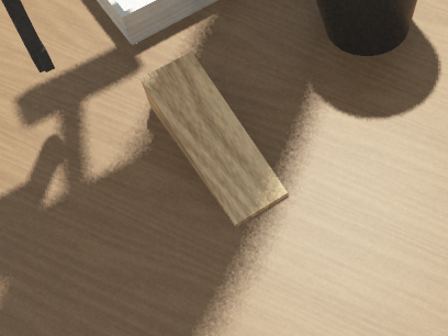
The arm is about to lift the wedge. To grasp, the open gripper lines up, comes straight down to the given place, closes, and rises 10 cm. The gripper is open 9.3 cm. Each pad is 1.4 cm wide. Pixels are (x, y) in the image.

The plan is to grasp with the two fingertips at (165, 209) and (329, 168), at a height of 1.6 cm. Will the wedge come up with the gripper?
No.
